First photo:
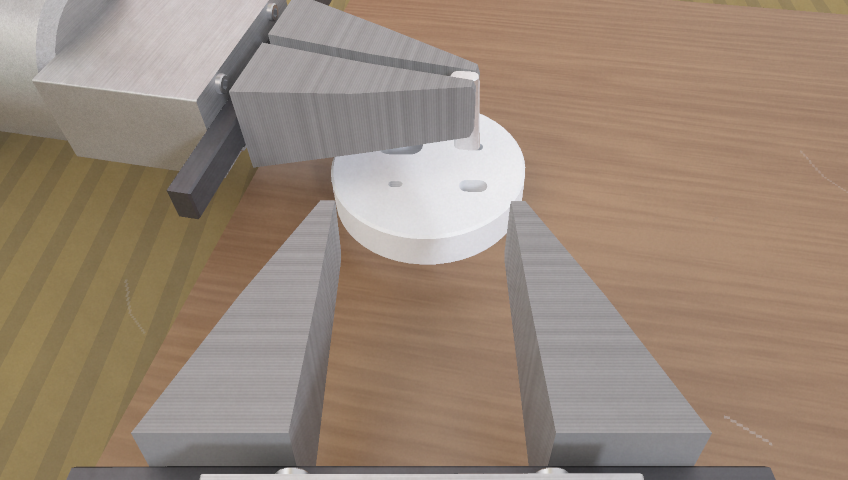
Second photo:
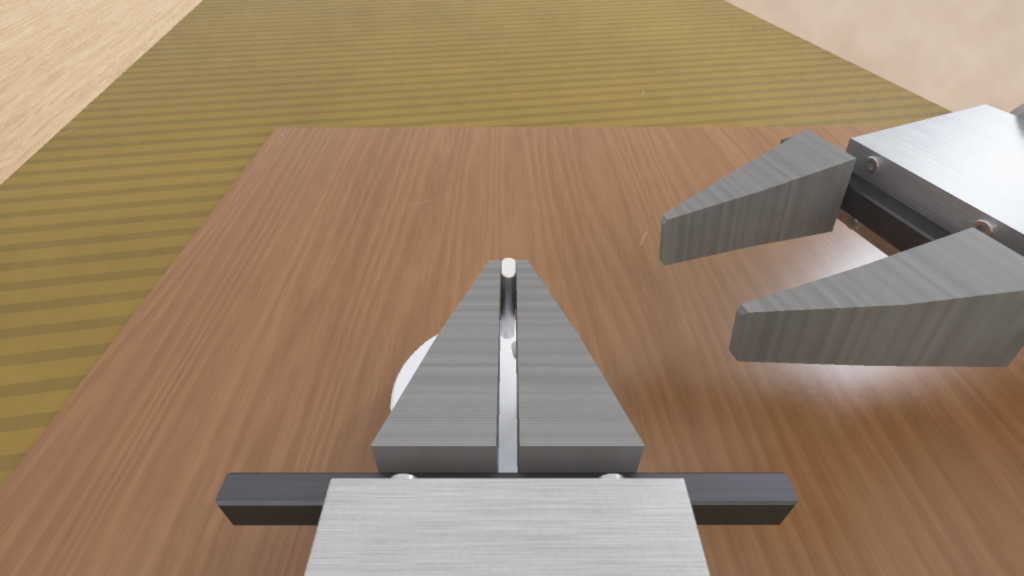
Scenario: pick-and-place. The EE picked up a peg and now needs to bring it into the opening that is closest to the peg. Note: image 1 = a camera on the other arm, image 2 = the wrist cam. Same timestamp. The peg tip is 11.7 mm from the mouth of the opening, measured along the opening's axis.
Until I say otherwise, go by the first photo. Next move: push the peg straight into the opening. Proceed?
No. Swing the peg's tail end 3 degrees right, pivoting on its tip. Twist it 9 degrees counterclockwise, as seen from its tail end. Move the peg 2.1 mm right and 4.2 mm to the near side. Then slide it straight in.
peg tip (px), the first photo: (466,145)
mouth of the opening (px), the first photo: (473,185)
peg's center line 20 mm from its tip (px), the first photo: (465,87)
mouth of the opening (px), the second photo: (520,350)
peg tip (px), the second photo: (507,329)
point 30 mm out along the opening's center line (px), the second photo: (521,274)
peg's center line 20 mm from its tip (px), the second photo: (508,278)
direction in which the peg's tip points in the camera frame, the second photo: [-0.02, 0.72, 0.69]
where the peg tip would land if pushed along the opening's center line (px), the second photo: (507,357)
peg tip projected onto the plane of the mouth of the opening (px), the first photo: (466,175)
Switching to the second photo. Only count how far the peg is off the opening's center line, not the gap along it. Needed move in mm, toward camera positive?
-2.8 mm
